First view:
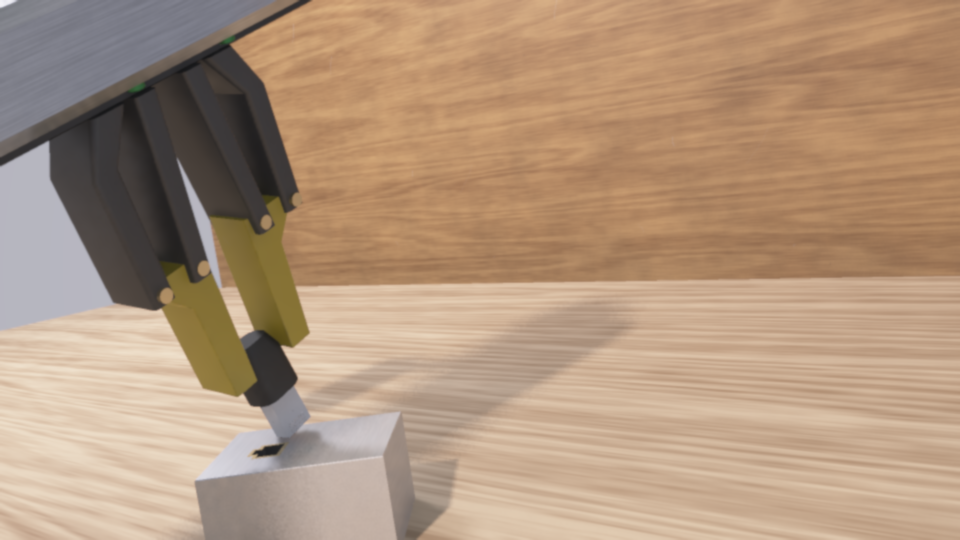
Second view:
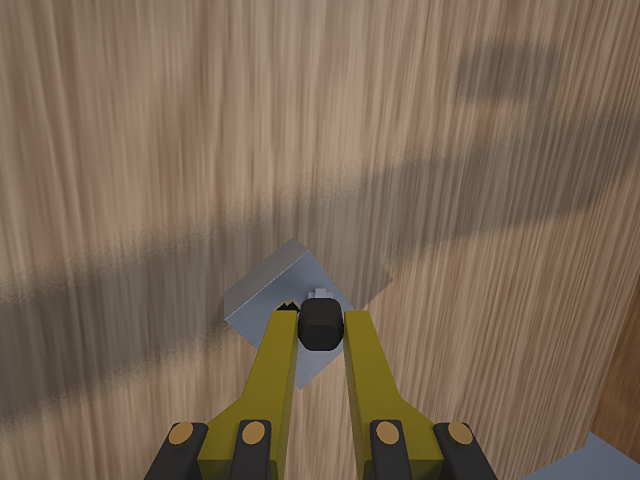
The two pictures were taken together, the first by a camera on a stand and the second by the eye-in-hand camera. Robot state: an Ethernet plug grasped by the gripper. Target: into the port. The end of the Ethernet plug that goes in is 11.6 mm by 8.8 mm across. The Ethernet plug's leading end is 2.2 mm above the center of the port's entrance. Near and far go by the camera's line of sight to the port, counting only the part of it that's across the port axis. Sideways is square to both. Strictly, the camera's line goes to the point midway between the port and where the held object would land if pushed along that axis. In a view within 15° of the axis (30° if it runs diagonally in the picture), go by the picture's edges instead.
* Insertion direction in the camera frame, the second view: [-0.35, -0.21, 0.91]
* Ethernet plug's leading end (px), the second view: (320,298)
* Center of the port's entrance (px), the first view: (270,450)
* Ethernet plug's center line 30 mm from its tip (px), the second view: (320,329)
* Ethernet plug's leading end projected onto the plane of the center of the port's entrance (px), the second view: (319,297)
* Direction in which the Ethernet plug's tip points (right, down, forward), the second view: [0.00, -0.19, 0.98]
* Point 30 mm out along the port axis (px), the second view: (305,349)
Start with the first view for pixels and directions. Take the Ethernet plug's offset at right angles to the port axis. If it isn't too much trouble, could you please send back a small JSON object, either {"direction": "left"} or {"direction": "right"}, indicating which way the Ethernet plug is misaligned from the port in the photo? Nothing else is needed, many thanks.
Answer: {"direction": "right"}
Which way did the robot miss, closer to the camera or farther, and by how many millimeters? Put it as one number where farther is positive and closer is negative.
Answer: +15.3 mm
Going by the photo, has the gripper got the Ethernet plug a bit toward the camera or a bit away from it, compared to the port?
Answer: A bit away from the camera, 15.3 mm.
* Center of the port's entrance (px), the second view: (287,314)
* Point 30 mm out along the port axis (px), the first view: (254,361)
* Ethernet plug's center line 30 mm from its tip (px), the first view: (254,355)
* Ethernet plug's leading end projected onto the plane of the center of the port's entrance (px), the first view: (295,433)
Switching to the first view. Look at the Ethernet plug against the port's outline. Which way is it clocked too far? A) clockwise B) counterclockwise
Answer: A
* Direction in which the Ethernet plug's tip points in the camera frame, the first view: [0.37, 0.85, 0.37]
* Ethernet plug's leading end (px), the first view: (294,427)
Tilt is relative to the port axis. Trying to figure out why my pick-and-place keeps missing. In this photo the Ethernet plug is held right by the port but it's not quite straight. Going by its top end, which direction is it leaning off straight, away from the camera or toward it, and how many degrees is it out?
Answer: Toward the camera, 12°
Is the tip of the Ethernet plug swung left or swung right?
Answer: It's swung right.
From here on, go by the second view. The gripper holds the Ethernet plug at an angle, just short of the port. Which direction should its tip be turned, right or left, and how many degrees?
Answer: Left, 17 degrees
